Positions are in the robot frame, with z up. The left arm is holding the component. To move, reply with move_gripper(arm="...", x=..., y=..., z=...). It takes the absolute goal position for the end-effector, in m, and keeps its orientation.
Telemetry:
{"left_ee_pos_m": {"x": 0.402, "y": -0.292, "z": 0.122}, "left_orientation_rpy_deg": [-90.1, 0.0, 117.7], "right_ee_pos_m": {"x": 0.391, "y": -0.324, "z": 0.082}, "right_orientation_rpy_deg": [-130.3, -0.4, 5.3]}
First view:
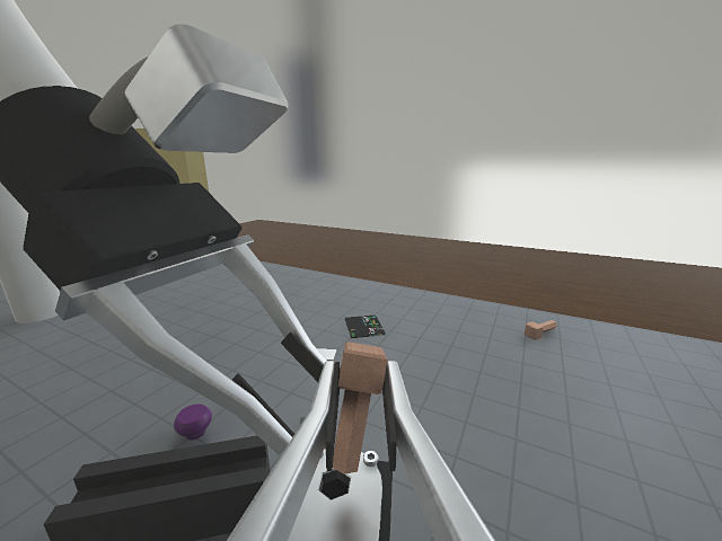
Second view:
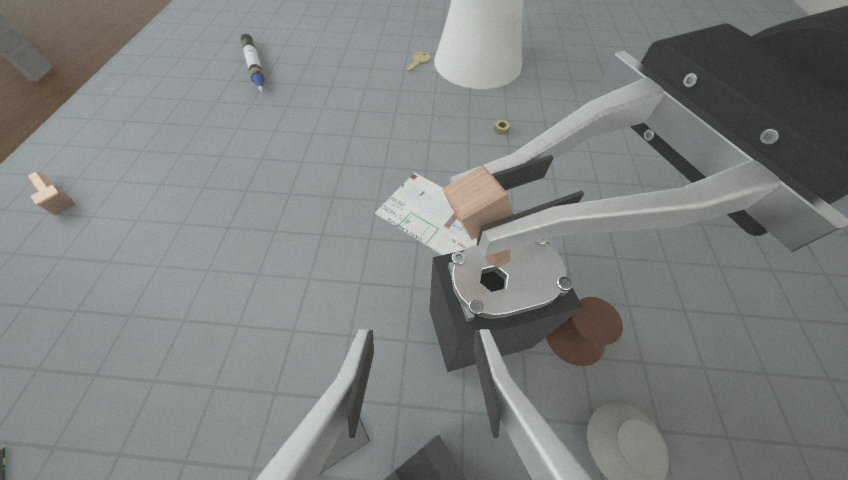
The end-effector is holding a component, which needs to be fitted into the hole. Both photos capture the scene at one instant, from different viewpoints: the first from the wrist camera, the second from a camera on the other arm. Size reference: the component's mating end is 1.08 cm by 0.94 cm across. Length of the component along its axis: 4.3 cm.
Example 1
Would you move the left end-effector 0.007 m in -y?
move_gripper(arm="left", x=0.402, y=-0.299, z=0.122)

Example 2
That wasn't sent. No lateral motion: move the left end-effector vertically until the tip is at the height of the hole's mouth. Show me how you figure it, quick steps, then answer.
Now at {"x": 0.402, "y": -0.292, "z": 0.122}
Move by {"x": 0.000, "y": 0.000, "z": -0.011}
x: 0.402 + 0.000 = 0.402
y: -0.292 + 0.000 = -0.292
z: 0.122 - 0.011 = 0.111
So: move_gripper(arm="left", x=0.402, y=-0.292, z=0.111)
